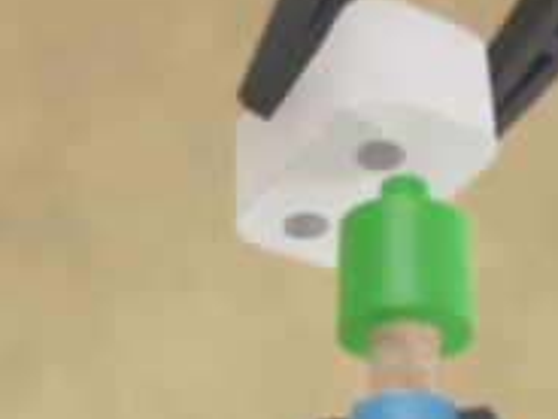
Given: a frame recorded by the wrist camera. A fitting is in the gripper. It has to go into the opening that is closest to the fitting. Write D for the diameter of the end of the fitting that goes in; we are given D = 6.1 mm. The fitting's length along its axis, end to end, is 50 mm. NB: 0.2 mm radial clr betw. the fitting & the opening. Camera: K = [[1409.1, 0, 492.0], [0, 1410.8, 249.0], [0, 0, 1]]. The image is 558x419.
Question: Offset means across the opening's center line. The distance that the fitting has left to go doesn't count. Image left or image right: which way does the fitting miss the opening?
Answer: Image right
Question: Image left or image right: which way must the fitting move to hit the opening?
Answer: Image left
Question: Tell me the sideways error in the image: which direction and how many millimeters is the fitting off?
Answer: Right, 3 mm
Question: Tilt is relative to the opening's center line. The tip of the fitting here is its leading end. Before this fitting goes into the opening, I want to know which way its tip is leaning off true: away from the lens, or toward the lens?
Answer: Toward the lens
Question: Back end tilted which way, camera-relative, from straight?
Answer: Away from the camera.
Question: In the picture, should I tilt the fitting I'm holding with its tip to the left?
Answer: Yes
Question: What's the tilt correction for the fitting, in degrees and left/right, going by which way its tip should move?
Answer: 3° left
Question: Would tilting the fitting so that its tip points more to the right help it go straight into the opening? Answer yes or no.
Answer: no
